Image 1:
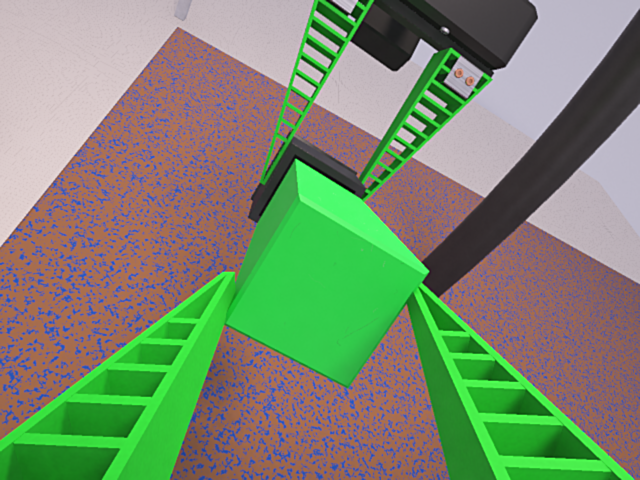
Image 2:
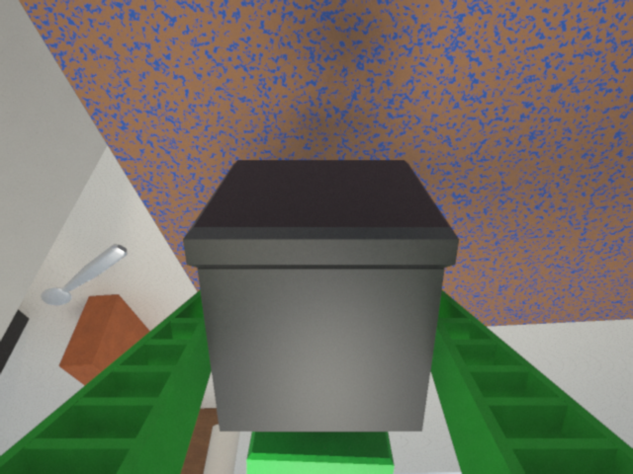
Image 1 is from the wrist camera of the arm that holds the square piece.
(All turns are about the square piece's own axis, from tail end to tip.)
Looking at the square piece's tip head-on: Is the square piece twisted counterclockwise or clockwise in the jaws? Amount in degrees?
29.0° counterclockwise
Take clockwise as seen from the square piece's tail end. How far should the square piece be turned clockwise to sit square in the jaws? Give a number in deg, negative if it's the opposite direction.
-29.0
